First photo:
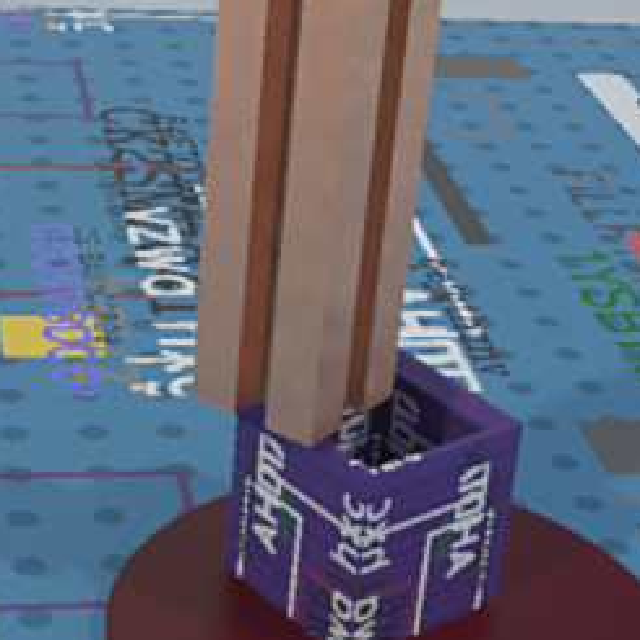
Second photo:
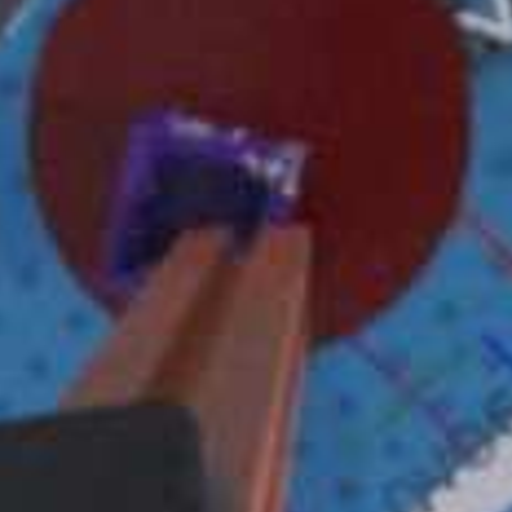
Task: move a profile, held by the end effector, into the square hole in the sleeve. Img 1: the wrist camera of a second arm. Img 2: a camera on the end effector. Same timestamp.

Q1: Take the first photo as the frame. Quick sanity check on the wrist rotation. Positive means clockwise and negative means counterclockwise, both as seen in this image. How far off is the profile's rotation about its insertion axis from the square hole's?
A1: -16°
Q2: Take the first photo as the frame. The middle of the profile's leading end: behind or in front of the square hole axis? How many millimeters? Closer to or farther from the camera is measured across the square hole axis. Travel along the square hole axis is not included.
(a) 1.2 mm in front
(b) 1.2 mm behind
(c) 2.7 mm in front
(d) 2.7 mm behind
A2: c
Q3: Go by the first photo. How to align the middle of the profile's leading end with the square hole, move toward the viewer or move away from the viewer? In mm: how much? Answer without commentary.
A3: away, 2.7 mm
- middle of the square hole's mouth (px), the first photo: (380, 404)
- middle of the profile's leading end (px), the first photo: (292, 395)
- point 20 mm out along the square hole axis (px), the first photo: (396, 276)
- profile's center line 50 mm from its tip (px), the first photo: (326, 49)
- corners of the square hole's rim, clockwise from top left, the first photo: (271, 390), (388, 355), (490, 419), (372, 459)
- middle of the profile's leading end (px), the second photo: (247, 288)
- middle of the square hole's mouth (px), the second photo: (195, 232)
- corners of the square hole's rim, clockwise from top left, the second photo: (148, 148), (276, 184), (240, 311), (118, 277)
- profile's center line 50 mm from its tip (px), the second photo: (214, 374)
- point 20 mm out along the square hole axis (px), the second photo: (179, 255)
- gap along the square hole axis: 1.4 mm
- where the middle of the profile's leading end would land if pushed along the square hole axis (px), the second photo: (247, 286)
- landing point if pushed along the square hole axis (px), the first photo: (291, 404)
